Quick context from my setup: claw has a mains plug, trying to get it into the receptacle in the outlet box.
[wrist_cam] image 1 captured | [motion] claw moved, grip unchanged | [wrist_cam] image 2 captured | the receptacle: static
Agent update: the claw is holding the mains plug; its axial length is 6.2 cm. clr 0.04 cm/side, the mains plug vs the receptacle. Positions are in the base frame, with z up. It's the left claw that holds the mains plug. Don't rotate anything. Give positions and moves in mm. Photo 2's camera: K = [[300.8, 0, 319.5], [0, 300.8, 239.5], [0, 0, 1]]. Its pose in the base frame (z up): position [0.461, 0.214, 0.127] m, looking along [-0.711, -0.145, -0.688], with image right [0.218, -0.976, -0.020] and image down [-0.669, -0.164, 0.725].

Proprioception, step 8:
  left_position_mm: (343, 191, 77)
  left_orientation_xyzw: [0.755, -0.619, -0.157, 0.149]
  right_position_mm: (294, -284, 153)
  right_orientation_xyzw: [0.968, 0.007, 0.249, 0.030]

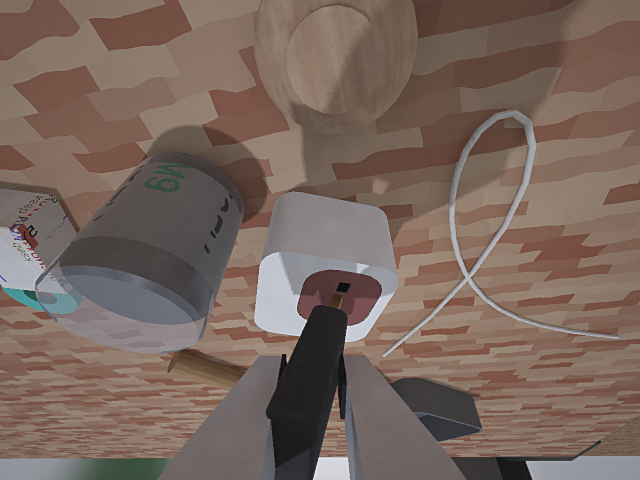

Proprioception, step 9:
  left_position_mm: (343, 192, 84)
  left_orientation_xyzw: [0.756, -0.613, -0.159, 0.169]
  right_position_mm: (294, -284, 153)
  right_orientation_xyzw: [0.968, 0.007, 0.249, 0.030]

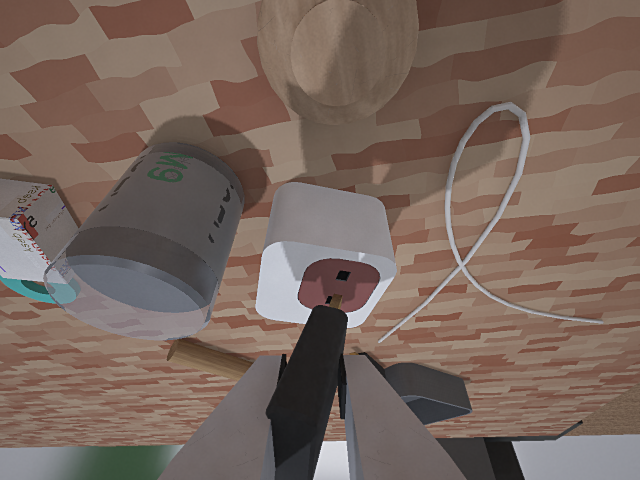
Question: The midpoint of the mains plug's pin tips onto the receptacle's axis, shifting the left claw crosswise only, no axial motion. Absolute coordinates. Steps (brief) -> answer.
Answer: Now at (343, 192, 84)
Move by (3, 0, 0)
x: 343 + 3 = 346
y: 192 + 0 = 192
z: 84 + 0 = 84
Answer: (346, 192, 84)
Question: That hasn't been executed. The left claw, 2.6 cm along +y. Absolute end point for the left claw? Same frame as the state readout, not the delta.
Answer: (343, 218, 84)
